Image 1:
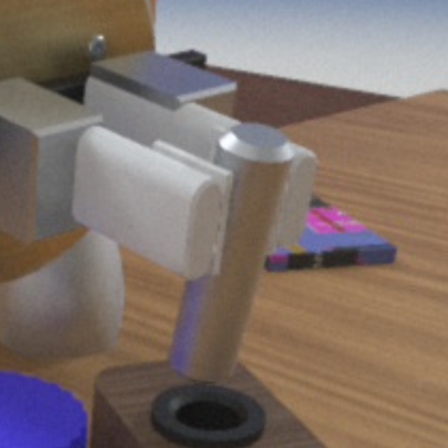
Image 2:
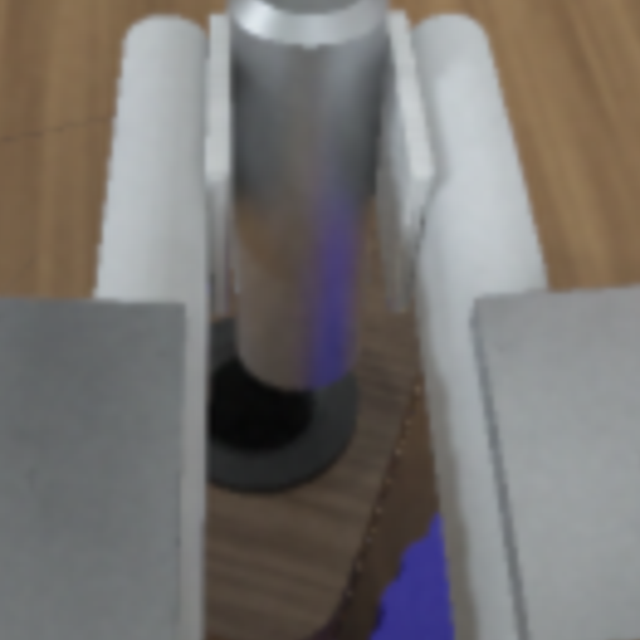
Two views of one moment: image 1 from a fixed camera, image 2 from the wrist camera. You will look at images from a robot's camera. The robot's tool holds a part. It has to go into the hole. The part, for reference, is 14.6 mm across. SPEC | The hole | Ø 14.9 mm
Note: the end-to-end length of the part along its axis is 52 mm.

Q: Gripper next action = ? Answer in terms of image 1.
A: Tilt the part's back end 6° left and 5° away from the camera, pivoting on its leading end. Move the part 3 mm right and 4 mm away from the camera. Then guide it straight in.
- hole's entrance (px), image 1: (208, 411)
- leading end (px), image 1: (199, 369)
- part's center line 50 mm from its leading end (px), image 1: (257, 143)
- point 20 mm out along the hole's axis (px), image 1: (220, 327)
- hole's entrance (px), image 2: (257, 396)
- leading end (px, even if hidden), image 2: (299, 350)
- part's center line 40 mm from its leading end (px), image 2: (306, 85)
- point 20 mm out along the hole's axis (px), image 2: (257, 313)
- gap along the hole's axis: 12 mm
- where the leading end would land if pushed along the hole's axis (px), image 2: (296, 396)
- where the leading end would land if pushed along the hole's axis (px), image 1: (192, 417)
